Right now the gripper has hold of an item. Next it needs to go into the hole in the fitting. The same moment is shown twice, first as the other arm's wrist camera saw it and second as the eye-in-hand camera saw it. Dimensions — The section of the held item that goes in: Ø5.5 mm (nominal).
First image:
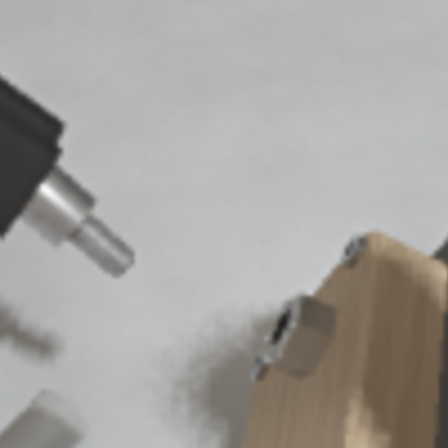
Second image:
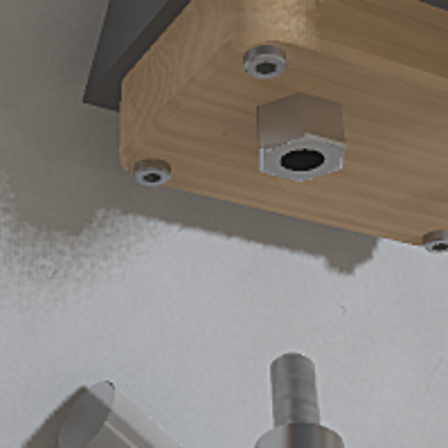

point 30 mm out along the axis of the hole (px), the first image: (111, 249)
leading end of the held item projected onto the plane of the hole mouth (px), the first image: (271, 333)
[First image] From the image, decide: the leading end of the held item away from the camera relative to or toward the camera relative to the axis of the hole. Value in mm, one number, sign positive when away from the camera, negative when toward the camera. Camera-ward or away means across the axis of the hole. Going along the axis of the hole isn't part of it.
4.1
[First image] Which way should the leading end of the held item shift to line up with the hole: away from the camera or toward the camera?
toward
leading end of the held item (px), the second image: (291, 362)
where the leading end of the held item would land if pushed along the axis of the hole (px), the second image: (275, 169)
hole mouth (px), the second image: (302, 160)
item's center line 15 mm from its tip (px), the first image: (56, 206)
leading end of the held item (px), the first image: (127, 267)
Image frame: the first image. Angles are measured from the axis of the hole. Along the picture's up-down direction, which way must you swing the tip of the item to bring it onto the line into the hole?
Upward
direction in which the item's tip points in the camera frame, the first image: [0.67, 0.59, 0.44]
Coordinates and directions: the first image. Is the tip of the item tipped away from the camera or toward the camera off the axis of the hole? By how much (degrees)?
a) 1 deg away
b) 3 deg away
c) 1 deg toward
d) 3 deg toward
b
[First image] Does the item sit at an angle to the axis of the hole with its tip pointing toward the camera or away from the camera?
away
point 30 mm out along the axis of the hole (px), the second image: (326, 389)
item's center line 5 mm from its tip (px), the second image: (295, 400)
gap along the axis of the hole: 26.0 mm
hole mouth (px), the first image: (281, 327)
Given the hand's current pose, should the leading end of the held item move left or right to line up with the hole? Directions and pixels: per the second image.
right
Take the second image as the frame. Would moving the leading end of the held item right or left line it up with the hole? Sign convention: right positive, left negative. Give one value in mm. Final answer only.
3.9
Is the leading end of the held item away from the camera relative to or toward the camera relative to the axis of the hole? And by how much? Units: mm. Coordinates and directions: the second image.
away, 2.1 mm
